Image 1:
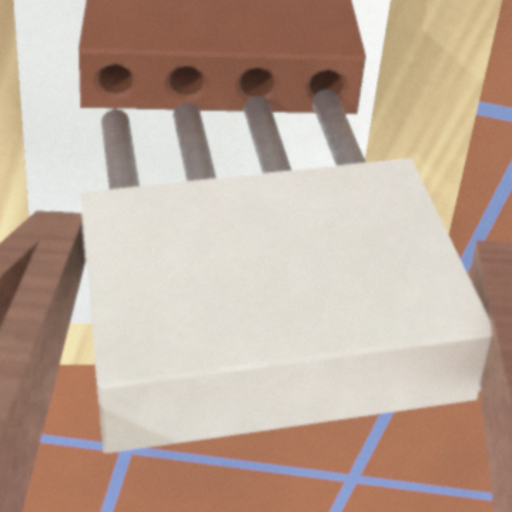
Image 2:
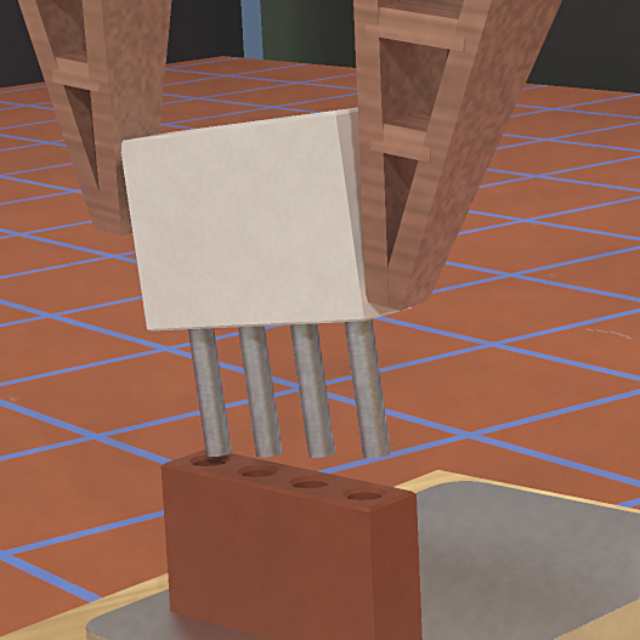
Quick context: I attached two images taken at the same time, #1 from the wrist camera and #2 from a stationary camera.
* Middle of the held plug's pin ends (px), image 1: (221, 110)
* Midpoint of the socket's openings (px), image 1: (221, 84)
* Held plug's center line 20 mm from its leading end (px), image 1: (255, 235)
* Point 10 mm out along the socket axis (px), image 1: (224, 138)
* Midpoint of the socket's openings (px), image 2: (284, 476)
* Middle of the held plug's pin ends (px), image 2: (295, 454)
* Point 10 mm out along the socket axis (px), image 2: (279, 393)
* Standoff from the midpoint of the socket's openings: 2 mm
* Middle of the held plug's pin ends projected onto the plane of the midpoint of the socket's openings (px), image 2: (296, 471)
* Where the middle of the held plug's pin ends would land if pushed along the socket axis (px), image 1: (221, 99)
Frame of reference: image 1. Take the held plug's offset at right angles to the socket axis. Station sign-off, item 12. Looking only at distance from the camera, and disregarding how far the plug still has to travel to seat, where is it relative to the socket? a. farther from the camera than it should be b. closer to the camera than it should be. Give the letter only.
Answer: a
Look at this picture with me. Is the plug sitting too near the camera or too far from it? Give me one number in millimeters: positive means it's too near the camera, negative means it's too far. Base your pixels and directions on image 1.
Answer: -2 mm
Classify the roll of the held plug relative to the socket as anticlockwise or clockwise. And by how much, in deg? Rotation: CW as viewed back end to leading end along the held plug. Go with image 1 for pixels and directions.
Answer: Anticlockwise, 2 degrees
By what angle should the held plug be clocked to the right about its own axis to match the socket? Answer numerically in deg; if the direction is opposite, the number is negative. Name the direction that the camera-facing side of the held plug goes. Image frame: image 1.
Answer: 2
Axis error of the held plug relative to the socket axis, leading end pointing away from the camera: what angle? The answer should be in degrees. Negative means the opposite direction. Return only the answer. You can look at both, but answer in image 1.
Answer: -2
